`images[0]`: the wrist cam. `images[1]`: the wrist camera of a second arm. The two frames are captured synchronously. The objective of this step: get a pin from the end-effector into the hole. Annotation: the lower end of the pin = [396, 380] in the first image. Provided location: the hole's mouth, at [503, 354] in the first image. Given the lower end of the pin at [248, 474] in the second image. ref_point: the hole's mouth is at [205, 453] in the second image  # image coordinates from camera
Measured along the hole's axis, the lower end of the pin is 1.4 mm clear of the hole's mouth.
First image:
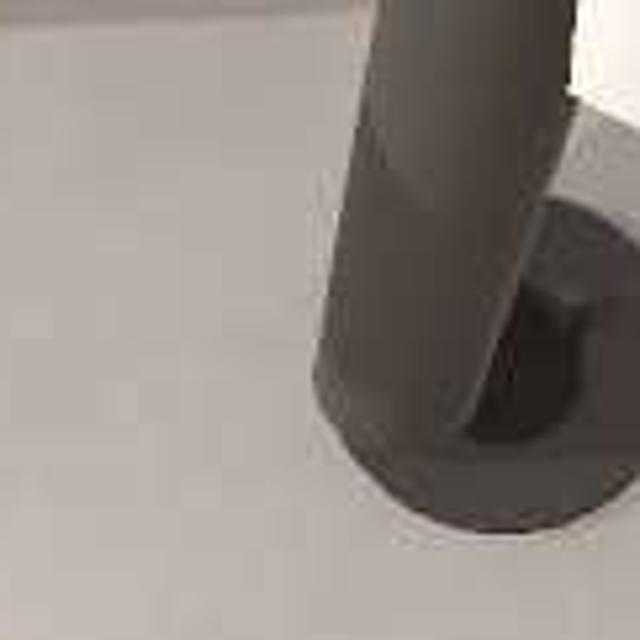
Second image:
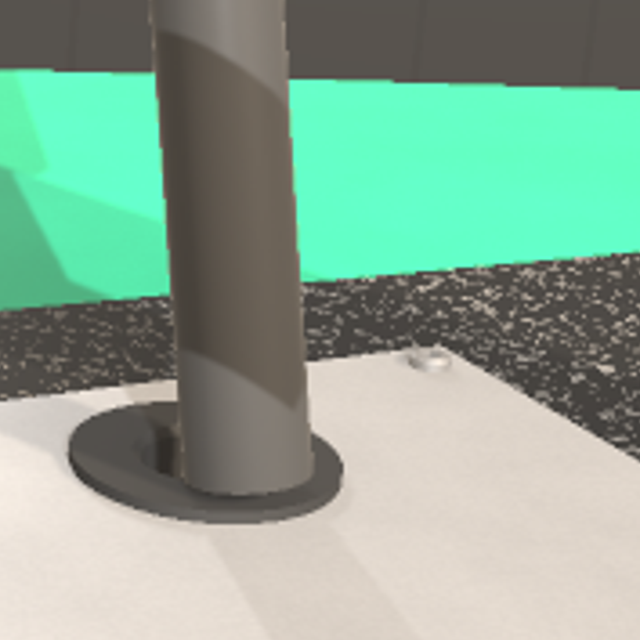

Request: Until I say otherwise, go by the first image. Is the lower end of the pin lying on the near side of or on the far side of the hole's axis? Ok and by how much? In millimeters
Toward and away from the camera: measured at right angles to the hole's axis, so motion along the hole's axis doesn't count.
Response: 2 mm to the near side
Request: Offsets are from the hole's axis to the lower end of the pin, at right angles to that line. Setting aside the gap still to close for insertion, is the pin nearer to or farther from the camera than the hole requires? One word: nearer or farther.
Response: nearer
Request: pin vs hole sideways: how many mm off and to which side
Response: 9 mm, left
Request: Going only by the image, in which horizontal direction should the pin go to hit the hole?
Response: Rightward
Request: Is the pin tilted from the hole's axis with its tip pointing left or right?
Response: Left
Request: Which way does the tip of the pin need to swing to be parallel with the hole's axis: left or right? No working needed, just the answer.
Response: Right
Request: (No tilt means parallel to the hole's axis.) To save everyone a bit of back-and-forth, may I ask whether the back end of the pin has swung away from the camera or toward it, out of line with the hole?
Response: Away
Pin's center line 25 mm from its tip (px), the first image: [435, 227]
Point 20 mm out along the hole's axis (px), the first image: [507, 263]
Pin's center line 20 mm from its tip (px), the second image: [235, 289]
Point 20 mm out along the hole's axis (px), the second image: [220, 280]
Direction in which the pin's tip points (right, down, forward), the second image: [0.09, 0.98, 0.15]
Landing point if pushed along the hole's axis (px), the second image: [246, 487]
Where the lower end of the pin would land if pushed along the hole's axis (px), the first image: [396, 385]
